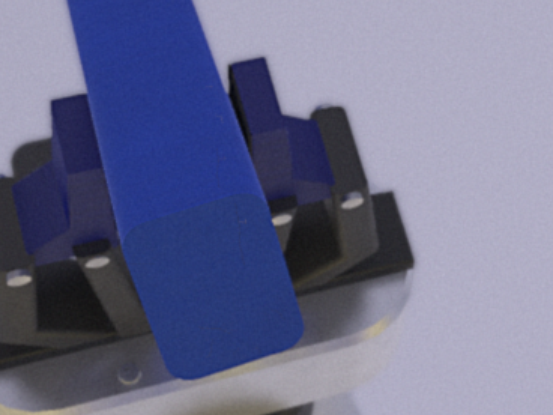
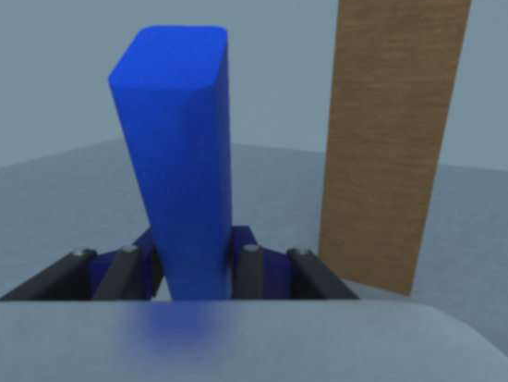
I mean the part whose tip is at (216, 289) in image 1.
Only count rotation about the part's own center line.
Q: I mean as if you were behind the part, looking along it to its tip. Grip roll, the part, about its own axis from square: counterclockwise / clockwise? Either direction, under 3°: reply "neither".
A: clockwise
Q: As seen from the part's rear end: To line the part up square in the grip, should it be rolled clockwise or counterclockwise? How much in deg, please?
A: counterclockwise, 6.2°
